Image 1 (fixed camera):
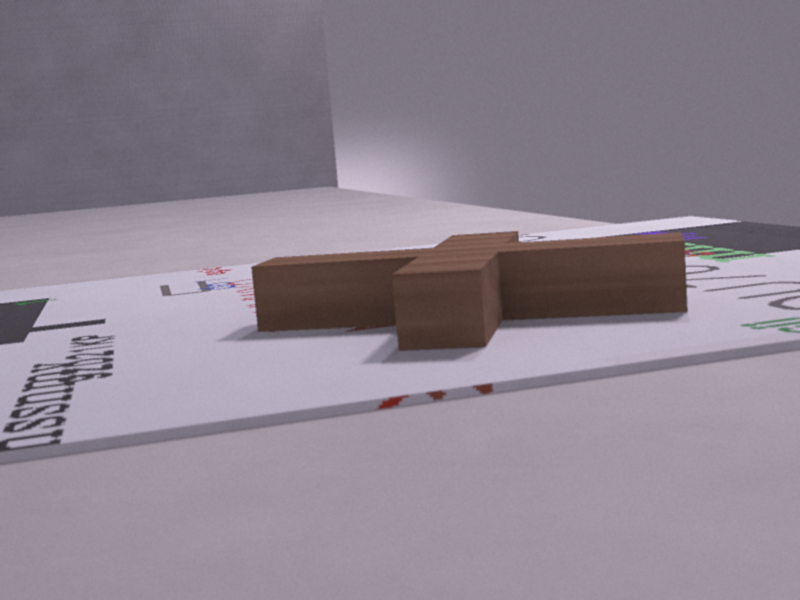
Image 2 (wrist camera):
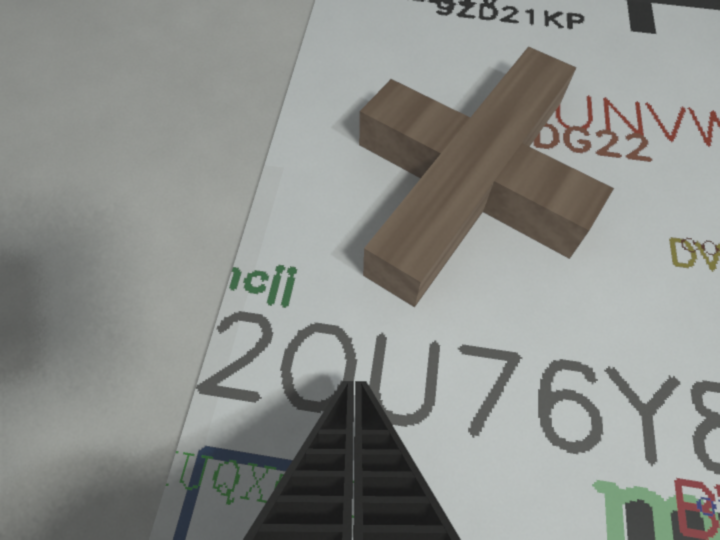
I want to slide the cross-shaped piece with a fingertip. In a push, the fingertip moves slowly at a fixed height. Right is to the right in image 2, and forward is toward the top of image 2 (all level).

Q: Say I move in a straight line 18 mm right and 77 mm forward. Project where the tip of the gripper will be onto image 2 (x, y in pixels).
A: (403, 194)

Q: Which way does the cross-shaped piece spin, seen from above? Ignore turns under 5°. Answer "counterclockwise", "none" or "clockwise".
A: clockwise

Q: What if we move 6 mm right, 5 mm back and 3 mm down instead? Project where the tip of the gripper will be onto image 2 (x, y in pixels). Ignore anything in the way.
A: (373, 421)

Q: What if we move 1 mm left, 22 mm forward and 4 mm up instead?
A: (351, 329)

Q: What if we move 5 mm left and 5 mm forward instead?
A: (338, 387)

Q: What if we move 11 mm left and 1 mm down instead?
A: (318, 404)

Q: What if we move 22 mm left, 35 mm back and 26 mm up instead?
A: (255, 526)

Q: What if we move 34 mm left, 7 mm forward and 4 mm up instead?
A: (238, 374)
